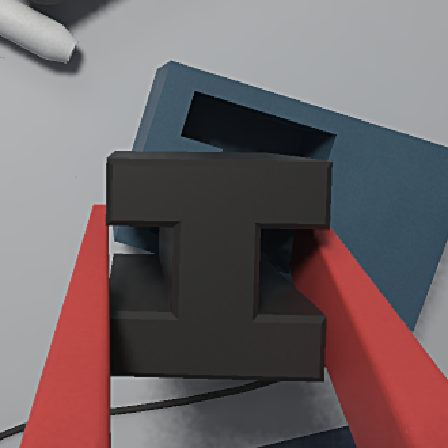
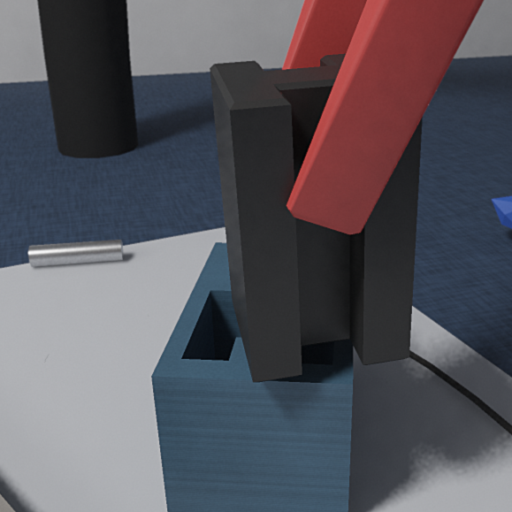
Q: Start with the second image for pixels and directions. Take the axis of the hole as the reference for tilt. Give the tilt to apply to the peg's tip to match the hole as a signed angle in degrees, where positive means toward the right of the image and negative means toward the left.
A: -2°
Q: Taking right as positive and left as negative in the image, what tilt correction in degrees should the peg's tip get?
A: -2°
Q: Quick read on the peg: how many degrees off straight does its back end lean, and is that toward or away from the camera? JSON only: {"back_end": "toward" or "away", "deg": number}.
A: {"back_end": "toward", "deg": 3}
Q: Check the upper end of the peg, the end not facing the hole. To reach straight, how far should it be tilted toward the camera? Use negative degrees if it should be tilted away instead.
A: -3°
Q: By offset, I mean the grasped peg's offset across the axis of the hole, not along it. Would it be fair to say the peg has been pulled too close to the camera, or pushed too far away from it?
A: pulled
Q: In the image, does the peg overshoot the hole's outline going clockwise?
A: No.
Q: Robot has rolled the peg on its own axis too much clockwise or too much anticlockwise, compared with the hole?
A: anticlockwise
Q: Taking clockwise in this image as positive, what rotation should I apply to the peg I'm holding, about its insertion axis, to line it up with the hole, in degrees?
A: +16°
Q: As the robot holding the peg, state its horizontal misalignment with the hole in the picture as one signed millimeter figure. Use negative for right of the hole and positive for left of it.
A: -14.1 mm
